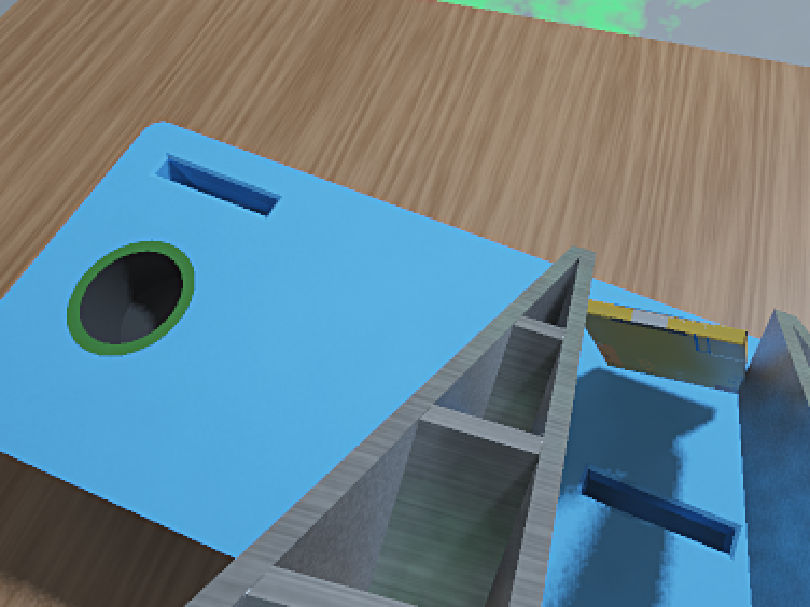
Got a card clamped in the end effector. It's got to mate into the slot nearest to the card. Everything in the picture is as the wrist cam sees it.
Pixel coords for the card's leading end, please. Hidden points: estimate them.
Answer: [676, 374]

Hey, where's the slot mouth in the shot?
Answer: [657, 510]

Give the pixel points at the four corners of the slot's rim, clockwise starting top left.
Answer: [588, 468], [736, 528], [729, 555], [579, 493]

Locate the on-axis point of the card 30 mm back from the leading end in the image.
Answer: [660, 324]

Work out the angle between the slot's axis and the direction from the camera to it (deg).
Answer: 6°

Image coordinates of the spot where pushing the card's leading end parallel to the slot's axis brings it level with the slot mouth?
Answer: [674, 381]

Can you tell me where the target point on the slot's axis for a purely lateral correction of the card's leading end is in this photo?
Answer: [659, 507]

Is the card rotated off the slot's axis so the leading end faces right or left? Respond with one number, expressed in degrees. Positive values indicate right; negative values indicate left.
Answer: 9

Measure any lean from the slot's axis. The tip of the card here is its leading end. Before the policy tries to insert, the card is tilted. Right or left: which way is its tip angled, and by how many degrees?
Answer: Right, 9 degrees

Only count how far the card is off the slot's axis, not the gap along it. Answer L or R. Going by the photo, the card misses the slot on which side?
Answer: R

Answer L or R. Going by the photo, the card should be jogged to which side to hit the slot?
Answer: L

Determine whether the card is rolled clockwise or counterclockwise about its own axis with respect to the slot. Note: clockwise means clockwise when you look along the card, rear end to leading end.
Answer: counterclockwise

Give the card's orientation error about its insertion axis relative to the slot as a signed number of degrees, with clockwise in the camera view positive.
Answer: -7°

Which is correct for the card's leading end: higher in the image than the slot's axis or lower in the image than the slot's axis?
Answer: higher

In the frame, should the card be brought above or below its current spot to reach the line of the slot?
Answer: Below
